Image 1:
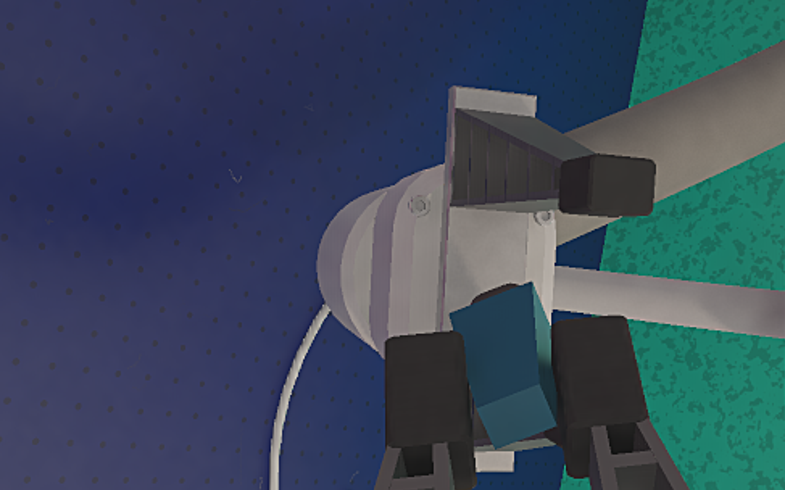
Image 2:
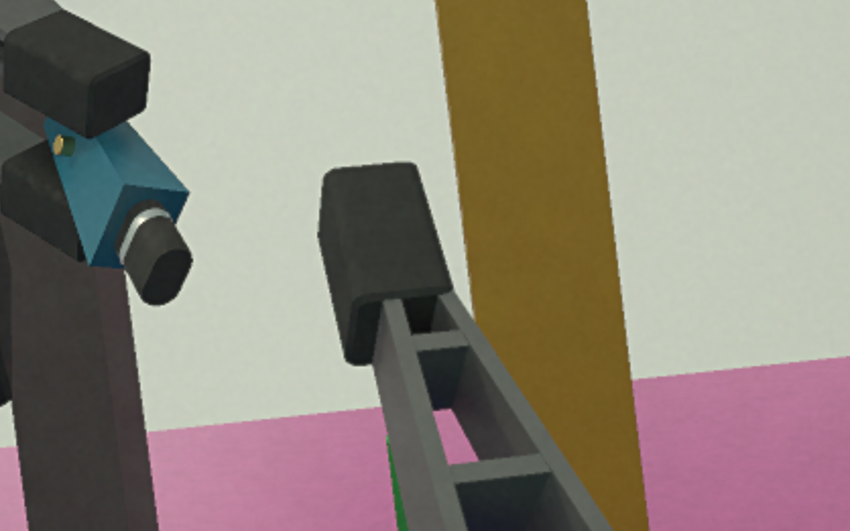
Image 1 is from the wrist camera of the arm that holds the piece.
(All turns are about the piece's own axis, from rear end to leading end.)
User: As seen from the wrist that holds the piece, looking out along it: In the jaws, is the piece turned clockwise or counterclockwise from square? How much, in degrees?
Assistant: counterclockwise, 17°

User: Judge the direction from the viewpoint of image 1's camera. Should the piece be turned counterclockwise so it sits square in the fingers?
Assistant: no
